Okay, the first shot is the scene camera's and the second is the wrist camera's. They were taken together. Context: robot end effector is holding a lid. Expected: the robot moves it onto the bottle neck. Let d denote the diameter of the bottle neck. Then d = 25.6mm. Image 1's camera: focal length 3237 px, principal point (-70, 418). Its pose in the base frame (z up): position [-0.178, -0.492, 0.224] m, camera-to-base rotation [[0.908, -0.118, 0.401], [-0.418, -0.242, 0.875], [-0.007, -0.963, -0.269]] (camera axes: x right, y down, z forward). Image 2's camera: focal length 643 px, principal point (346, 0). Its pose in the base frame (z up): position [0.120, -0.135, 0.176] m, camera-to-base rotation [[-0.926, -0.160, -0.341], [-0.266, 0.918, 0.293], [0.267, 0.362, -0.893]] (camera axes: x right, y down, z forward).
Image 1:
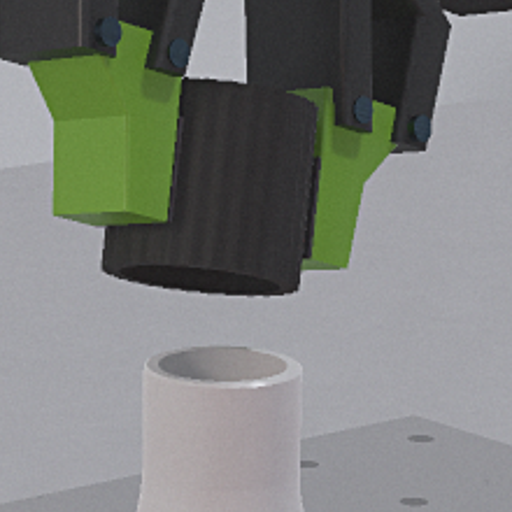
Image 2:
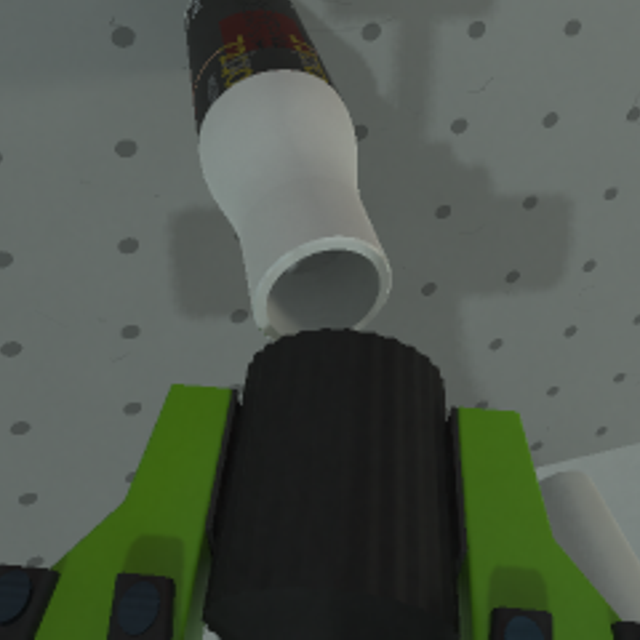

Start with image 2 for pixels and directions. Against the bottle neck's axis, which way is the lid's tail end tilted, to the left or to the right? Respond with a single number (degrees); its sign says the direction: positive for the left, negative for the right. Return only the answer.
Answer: +21
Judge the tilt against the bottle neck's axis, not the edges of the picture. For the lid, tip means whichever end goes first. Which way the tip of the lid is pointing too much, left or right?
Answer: It points too much to the right.
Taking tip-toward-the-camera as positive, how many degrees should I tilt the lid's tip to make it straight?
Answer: -7 degrees
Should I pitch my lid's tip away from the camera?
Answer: Yes.
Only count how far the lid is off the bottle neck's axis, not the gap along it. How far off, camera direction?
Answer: 5 mm too far from the camera.
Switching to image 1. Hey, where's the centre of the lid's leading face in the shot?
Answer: (199, 279)
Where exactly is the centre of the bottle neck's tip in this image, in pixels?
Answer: (222, 364)
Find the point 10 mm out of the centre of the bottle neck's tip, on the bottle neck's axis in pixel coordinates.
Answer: (223, 304)
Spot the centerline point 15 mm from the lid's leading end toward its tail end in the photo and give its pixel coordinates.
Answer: (209, 188)
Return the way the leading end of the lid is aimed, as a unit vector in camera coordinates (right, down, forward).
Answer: [-0.11, 0.99, -0.09]
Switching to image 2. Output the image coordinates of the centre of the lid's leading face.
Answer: (345, 383)
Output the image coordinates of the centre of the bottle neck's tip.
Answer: (324, 296)
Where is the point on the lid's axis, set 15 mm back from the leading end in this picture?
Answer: (338, 492)
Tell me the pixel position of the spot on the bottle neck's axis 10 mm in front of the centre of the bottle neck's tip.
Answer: (338, 343)
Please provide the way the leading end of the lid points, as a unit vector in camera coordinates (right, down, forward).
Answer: [0.06, -0.54, 0.84]
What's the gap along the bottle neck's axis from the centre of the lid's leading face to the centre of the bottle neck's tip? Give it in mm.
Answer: 13 mm
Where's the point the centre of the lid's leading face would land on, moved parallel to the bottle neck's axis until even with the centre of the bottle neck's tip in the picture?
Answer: (325, 318)
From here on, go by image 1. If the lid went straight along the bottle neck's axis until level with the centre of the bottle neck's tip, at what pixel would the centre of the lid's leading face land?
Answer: (198, 358)
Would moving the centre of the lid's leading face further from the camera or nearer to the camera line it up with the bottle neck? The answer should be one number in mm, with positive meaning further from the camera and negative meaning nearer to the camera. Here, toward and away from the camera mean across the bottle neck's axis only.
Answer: -4
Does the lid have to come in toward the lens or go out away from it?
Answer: in
